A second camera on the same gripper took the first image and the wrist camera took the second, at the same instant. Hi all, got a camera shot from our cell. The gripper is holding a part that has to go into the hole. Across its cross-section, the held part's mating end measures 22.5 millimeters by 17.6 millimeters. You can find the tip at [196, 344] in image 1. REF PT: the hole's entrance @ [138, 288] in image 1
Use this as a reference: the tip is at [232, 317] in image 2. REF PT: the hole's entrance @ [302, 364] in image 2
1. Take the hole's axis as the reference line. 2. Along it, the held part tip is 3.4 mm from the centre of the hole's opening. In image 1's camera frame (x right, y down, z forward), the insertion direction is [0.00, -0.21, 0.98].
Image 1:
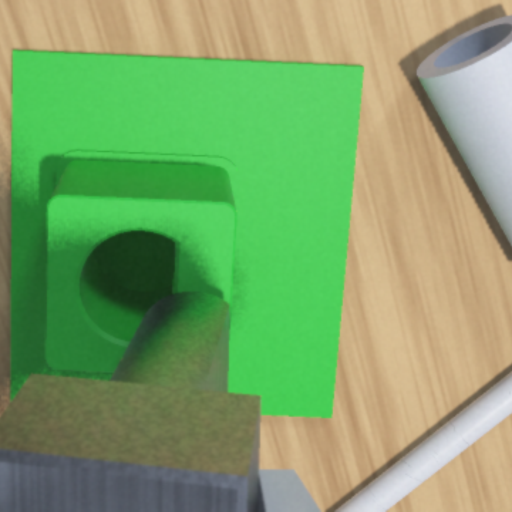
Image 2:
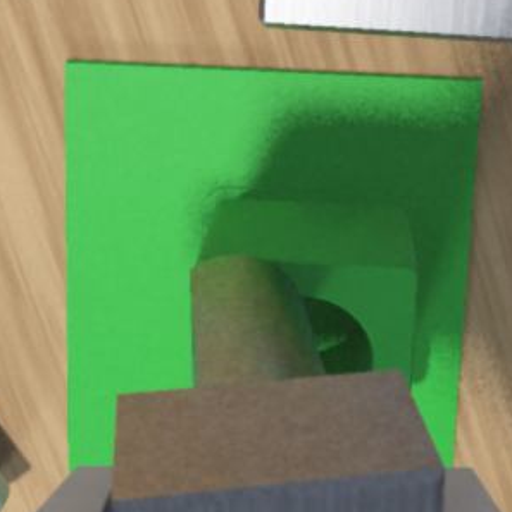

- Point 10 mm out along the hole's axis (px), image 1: [136, 311]
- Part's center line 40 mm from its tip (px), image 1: [152, 466]
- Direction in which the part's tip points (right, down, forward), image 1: [0.18, -0.19, 0.97]
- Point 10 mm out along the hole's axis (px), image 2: [300, 397]
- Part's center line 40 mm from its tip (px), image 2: [258, 475]
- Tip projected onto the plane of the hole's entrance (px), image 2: [234, 308]
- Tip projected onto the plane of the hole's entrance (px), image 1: [195, 336]
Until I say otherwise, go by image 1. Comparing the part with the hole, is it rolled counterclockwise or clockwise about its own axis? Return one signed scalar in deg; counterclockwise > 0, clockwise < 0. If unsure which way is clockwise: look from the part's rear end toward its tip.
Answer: 2
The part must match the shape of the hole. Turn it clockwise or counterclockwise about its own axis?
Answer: Clockwise
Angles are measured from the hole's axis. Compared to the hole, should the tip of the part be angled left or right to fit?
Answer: Left.
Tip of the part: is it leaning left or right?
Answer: Right.
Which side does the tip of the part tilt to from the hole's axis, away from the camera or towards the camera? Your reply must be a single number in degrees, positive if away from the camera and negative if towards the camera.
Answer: 1
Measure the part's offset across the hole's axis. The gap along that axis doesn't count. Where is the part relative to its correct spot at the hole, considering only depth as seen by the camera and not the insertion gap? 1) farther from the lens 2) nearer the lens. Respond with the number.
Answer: 1
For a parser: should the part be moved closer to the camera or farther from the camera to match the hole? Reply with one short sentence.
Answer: It should be moved closer to the camera.
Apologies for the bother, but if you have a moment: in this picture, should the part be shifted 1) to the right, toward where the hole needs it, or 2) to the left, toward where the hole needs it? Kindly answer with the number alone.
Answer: 2
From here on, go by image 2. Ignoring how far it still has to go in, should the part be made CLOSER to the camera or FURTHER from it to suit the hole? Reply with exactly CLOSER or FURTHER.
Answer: FURTHER
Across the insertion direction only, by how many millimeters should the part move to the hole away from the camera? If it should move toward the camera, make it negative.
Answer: +8.3 mm
